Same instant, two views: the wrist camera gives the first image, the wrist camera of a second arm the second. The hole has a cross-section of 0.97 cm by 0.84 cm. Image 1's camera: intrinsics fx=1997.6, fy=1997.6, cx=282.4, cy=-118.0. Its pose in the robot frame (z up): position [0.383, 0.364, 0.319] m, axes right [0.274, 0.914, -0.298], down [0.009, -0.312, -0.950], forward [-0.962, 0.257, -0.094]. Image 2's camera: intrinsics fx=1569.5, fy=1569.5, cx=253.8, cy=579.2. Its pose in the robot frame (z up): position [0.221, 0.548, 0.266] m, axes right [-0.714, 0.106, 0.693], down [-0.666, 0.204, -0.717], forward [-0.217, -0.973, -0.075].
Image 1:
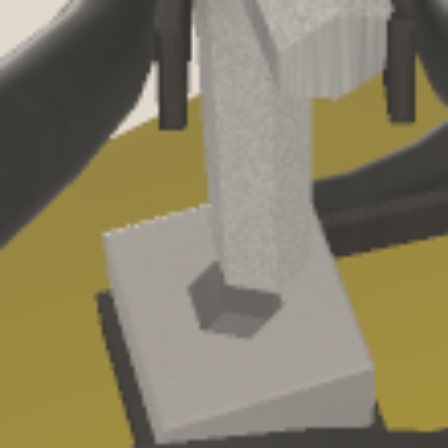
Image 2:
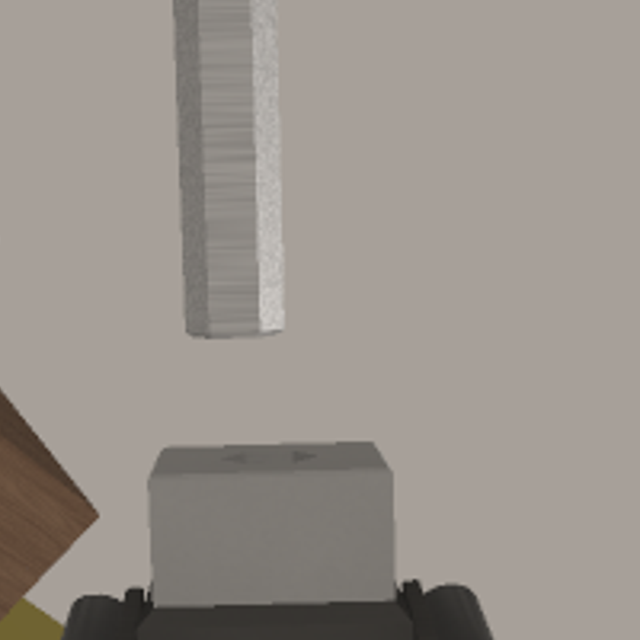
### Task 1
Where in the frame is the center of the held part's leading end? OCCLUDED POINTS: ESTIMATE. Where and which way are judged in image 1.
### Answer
[261, 253]
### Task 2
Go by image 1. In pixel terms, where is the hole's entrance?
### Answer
[235, 296]
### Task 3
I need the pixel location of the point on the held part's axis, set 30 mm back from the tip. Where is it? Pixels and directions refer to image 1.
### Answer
[254, 62]
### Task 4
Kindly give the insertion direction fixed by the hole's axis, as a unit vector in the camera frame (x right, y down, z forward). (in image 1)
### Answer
[0.01, 0.66, 0.75]
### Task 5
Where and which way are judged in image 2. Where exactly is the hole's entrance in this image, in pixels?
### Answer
[269, 457]
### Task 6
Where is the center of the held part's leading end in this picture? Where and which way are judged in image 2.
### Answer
[235, 336]
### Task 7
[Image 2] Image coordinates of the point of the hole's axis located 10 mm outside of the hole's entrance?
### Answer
[266, 353]
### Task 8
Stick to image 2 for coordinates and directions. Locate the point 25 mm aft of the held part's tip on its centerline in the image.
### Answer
[226, 59]
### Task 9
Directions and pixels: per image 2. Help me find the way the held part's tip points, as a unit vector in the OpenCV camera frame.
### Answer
[0.03, 0.98, 0.21]
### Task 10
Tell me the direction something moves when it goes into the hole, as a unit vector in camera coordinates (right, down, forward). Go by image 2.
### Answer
[0.03, 0.98, 0.21]
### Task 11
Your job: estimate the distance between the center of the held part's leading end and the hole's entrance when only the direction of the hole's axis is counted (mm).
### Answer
12 mm
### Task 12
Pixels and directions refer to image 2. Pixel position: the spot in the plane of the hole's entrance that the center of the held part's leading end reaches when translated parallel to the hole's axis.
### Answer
[238, 460]
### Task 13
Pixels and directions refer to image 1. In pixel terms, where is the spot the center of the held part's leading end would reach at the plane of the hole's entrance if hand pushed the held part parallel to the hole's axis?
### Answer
[263, 317]
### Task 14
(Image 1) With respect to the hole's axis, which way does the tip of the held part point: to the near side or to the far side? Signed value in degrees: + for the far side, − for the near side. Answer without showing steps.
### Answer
0
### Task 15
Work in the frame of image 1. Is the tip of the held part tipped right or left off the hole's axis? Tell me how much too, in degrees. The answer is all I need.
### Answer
0 degrees
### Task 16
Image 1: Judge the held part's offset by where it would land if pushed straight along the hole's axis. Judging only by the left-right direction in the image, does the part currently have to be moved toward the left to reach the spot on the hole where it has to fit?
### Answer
Yes
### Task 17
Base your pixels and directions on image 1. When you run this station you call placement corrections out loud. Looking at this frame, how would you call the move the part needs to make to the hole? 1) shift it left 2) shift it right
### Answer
1
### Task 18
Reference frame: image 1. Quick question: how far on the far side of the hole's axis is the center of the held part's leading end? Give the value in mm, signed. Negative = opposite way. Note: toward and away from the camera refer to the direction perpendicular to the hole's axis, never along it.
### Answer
-2
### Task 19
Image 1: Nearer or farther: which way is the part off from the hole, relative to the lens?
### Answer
Nearer
